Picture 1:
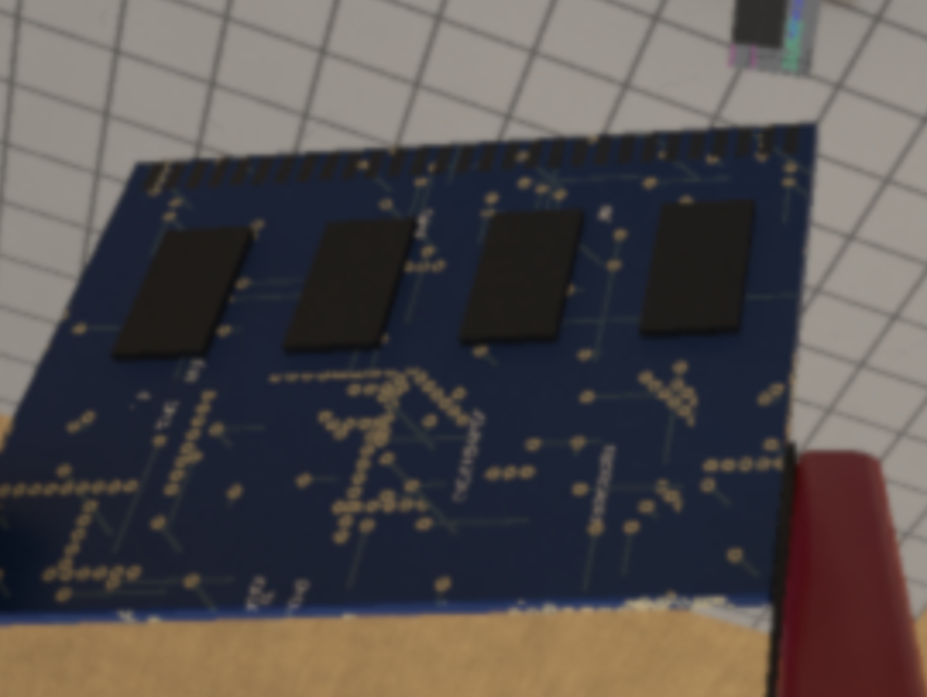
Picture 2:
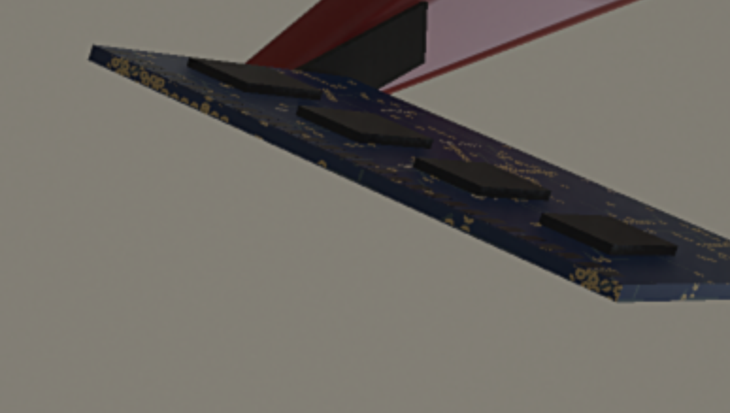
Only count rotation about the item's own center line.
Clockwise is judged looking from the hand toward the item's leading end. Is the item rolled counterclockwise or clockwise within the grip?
counterclockwise
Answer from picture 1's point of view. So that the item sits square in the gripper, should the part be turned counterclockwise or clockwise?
clockwise
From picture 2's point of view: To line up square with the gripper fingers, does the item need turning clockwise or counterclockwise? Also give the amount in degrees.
counterclockwise, 7 degrees
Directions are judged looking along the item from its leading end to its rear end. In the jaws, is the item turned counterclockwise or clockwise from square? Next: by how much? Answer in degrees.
clockwise, 7 degrees
